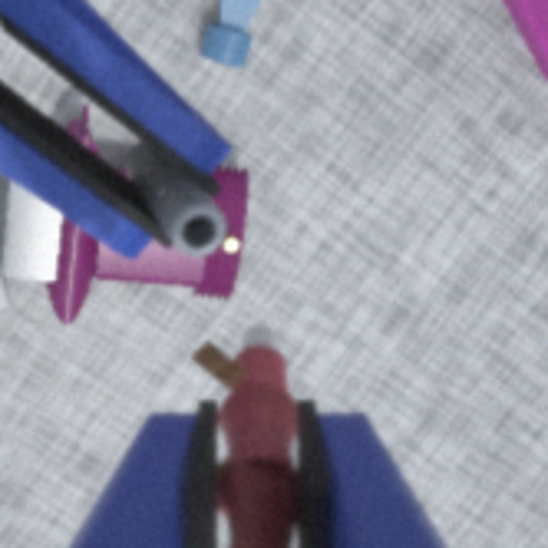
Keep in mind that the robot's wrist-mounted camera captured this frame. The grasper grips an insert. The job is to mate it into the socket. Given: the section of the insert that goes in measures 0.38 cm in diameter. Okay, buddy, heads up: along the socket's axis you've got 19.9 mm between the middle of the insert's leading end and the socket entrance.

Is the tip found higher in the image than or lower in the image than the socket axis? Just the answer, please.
lower
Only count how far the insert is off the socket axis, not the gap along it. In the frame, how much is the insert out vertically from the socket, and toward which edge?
4 mm, toward the bottom edge
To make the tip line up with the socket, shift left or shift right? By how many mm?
1 mm left
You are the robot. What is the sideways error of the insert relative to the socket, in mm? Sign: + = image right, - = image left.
+1 mm
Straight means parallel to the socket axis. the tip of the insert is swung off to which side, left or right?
right
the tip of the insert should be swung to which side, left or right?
left
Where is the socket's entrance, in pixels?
[199, 231]
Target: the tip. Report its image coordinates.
[259, 338]
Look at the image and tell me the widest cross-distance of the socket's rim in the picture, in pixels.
36
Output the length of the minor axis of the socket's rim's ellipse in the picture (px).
32
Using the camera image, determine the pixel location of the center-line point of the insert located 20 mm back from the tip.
[259, 439]
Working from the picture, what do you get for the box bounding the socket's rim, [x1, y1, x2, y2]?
[182, 215, 216, 248]
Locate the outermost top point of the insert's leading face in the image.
[259, 323]
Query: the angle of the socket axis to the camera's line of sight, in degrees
29
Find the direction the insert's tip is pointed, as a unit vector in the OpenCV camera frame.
[0.00, -0.48, 0.88]
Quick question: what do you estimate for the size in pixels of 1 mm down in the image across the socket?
7.6
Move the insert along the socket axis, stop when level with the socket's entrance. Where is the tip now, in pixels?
[208, 262]
